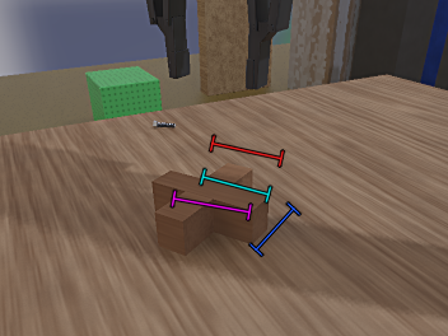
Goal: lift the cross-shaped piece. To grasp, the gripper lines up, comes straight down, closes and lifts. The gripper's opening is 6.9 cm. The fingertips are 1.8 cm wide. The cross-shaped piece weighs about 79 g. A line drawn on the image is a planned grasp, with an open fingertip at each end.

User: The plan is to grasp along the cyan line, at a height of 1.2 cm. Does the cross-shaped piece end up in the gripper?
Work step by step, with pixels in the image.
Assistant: Open fingertips: (202, 176) and (268, 194)
Way in: clear.
The fingers overlap it by 1.8 cm from their tips.
Width at the pads: 2.5 cm
Once gripped, the pads press on it head-on.
Weight: about 79 g
Center of mass: (208, 205), 4.7 cm horizontally from the middle of where it's gripped
The pads can hold that.
Answer: Yes.
